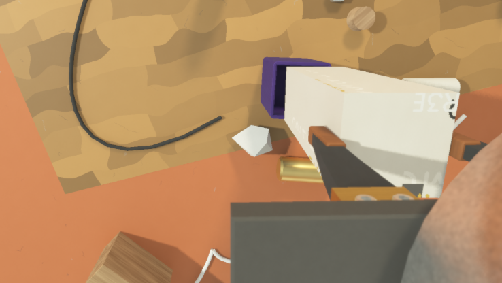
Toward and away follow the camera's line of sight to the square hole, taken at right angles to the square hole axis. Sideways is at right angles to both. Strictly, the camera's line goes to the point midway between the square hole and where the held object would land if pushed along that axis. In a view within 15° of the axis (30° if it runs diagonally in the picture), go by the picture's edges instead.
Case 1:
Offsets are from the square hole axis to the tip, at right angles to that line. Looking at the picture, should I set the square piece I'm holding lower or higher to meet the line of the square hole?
lower
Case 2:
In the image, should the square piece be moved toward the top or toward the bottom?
Bottom
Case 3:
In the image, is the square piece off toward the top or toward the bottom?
Top
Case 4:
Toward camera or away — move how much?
2.2 mm toward the camera.
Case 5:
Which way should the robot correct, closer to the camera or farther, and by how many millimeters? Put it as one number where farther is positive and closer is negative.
-2.2 mm
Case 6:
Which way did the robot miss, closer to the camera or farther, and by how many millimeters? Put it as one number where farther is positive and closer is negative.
+2.2 mm
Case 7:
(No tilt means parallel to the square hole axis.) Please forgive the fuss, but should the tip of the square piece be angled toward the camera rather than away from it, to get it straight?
Yes
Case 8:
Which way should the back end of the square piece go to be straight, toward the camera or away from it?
Away from the camera, by 3°.
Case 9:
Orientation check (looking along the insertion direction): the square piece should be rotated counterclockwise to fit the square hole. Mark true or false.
False
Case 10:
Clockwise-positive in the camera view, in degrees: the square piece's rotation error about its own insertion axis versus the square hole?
-2°
